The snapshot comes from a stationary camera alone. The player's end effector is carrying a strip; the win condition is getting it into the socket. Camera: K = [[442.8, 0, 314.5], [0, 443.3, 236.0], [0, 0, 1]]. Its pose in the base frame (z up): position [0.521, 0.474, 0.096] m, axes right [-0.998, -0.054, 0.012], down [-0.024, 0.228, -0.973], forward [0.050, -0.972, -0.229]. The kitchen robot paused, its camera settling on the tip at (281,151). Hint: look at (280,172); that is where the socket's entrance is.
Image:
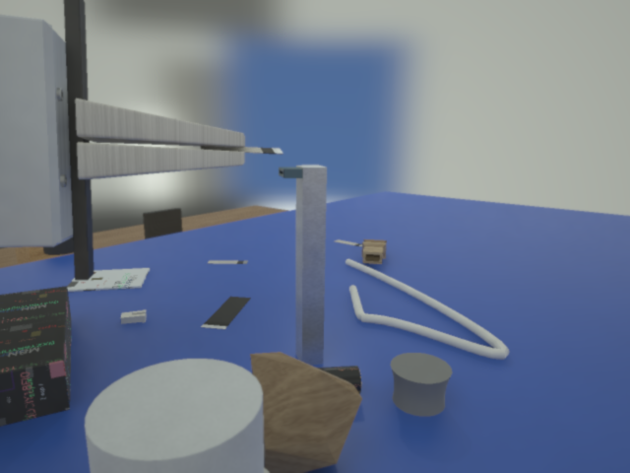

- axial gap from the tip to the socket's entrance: 0.8 mm
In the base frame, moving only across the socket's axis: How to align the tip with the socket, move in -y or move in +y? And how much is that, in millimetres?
Can't tell exactly from this view: probably between 8.0 mm -y and 3.0 mm +y. I'd look again from closer, or from another side.
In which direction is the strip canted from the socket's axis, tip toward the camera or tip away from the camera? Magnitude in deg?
0 degrees
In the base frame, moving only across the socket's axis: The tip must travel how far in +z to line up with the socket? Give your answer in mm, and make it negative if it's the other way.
-11.1
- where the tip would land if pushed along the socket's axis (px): (282,151)
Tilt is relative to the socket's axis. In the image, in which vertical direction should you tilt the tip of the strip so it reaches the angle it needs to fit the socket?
Up
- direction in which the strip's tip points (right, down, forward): [0.96, -0.01, 0.27]
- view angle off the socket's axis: 79 degrees
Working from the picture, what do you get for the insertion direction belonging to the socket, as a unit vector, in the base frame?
[-0.95, -0.32, 0.00]
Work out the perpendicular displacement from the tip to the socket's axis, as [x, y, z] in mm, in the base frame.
[1.7, -5.1, -11.1]
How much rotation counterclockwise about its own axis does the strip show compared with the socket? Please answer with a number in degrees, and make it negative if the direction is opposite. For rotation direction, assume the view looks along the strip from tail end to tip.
-11
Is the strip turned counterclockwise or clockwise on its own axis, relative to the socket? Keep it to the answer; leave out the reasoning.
clockwise
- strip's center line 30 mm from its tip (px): (220,148)
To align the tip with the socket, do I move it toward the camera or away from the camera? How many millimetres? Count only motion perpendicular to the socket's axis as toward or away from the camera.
Hard to tell from this view: probably between 1.0 mm toward and 10.0 mm away. I'd look again from closer, or from another side.
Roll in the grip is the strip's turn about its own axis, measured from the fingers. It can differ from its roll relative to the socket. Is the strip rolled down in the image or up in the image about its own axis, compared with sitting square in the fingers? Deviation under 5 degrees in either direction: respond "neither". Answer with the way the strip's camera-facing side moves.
down
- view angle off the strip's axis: 79 degrees
